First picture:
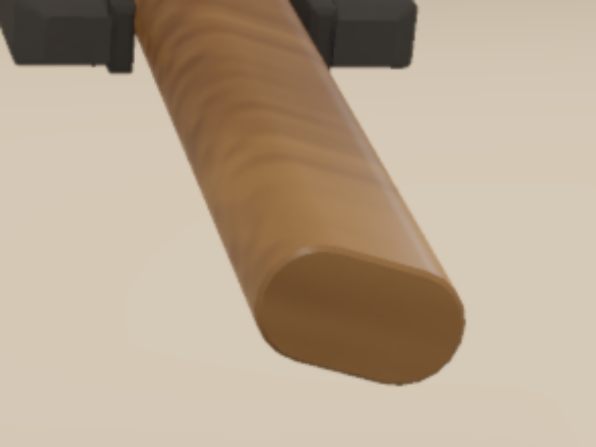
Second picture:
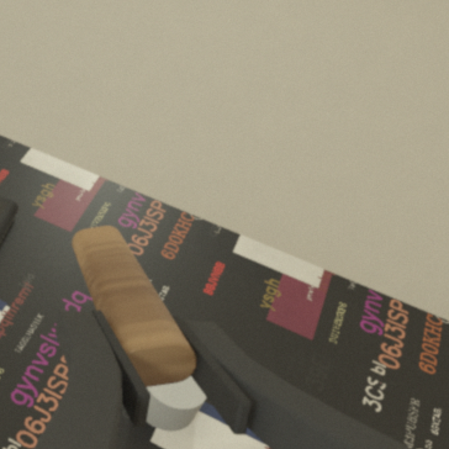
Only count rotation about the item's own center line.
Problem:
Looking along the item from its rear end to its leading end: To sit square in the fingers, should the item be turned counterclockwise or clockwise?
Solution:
Clockwise
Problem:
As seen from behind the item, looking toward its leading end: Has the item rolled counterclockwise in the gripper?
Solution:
Yes
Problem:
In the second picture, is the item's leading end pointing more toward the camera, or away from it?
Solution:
Away
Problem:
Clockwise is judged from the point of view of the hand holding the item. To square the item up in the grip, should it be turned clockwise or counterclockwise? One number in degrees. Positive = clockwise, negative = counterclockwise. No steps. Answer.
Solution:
16
